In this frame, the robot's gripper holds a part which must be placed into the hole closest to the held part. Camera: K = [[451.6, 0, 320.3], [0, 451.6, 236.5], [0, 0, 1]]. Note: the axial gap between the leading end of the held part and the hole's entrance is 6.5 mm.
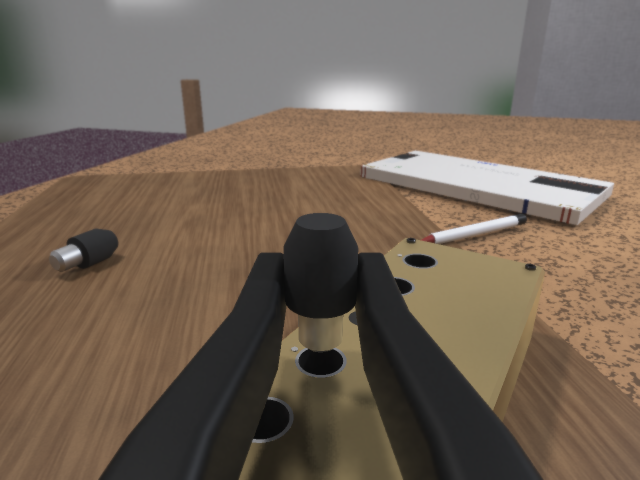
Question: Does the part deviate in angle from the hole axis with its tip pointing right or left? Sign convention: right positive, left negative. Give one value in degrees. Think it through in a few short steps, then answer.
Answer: Tip at [320, 342]
30 mm back along its center line: [320, 244]
If it were straight, that would be at [320, 244]
The difference has a component of 0.2 px right
At about 3.94 px/mm, that's 0.2 / 3.94 = 0.1 mm
Its top leans asin(0.1 / 30) = 0° that way
Answer: 0
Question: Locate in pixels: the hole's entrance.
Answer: [320, 360]
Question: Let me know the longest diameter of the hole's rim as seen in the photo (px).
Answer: 45 px
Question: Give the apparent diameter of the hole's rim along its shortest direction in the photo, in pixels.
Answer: 28 px
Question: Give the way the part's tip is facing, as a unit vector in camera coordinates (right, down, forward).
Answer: [0.00, 0.92, 0.38]
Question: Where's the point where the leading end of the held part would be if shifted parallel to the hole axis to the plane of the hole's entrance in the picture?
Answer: [320, 362]
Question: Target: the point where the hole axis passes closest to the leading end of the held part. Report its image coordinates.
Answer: [320, 341]
